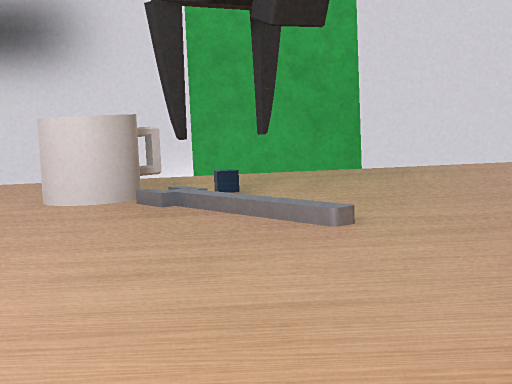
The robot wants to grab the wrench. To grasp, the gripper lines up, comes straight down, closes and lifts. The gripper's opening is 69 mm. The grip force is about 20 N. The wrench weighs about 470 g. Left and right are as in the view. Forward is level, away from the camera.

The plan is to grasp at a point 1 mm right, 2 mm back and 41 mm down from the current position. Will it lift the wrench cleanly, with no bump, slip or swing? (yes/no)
no
